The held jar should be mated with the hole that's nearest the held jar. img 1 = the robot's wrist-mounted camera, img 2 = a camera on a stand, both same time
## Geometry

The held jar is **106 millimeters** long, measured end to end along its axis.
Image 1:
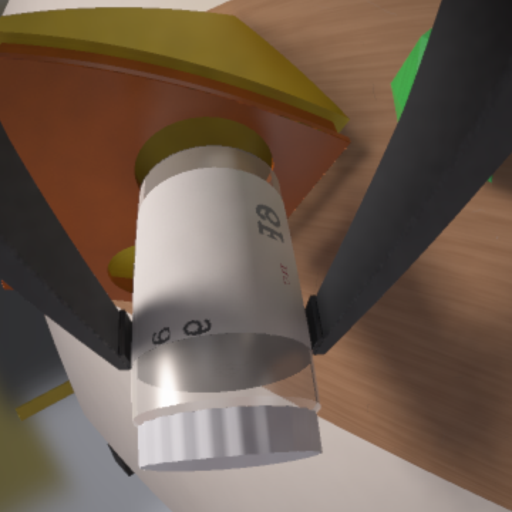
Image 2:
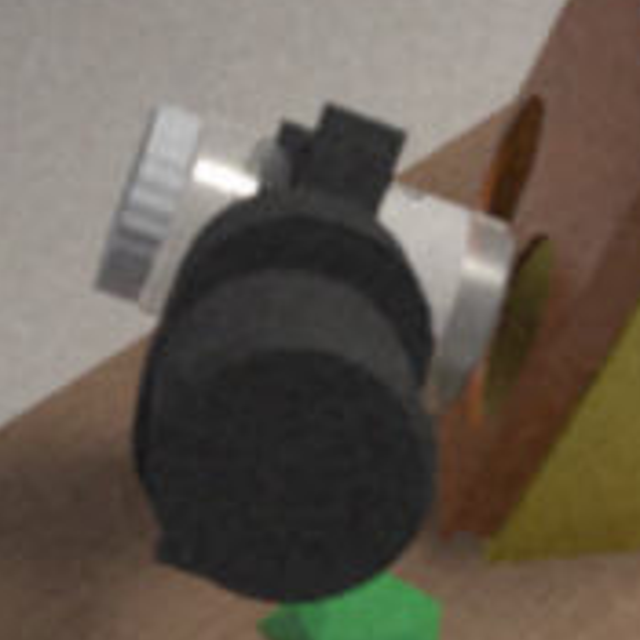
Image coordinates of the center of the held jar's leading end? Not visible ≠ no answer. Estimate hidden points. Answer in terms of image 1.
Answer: (210, 196)

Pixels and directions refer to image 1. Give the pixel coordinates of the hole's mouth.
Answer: (204, 173)

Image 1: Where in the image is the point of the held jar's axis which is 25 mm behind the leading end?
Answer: (213, 243)

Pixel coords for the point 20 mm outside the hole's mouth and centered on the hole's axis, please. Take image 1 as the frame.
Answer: (206, 206)

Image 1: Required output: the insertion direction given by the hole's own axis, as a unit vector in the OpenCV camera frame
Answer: [-0.09, -0.91, 0.41]

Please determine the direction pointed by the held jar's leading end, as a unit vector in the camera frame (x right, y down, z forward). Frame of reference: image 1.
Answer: [-0.09, -0.91, 0.41]

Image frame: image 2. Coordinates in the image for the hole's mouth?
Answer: (509, 328)

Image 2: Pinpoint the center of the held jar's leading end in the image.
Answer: (473, 319)

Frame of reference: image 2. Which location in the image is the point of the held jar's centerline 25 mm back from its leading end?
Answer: (393, 291)

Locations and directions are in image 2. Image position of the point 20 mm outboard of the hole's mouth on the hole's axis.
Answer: (446, 305)

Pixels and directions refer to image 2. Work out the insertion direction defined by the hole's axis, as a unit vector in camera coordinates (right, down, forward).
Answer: [0.93, 0.32, 0.19]

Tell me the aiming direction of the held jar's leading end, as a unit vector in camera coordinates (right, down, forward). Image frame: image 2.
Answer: [0.93, 0.32, 0.19]

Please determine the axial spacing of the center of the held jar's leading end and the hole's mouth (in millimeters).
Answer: 10.1

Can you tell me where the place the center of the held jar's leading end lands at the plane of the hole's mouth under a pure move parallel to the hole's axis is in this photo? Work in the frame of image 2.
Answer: (504, 330)

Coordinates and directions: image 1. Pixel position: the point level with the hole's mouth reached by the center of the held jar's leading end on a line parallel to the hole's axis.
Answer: (209, 179)

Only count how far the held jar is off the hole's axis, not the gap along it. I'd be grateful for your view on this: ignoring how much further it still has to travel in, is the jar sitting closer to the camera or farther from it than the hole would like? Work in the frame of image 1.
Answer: farther

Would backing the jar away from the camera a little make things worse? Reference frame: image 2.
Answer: Yes

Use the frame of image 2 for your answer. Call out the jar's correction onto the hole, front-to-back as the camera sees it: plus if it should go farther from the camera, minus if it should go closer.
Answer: -4.6 mm
